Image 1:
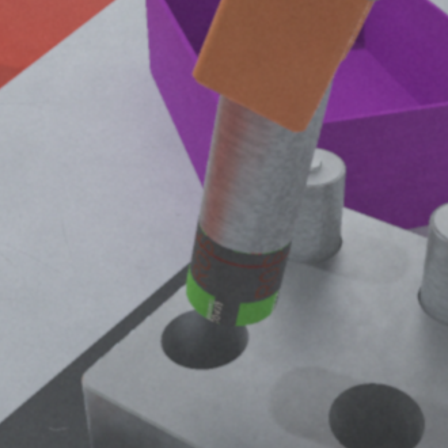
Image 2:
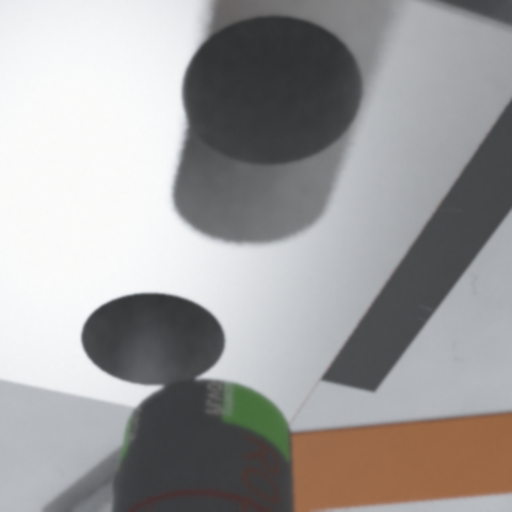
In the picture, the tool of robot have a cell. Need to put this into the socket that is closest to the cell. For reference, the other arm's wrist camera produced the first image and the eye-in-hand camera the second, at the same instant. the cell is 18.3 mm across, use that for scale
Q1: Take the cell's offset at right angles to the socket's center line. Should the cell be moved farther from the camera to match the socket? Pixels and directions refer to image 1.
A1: Yes
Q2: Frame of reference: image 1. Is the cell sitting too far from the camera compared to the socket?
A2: No
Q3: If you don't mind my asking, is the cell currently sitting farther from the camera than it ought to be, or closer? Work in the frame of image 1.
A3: closer
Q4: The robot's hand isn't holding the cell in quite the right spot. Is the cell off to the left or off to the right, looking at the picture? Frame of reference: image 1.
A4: It's off to the right.
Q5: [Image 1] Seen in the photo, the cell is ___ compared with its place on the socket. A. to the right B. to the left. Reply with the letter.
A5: A
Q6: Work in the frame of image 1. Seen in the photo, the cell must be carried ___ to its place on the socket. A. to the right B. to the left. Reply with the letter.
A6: B
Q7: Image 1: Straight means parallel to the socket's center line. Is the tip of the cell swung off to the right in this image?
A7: No.
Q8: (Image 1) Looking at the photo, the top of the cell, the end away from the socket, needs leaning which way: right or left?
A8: left
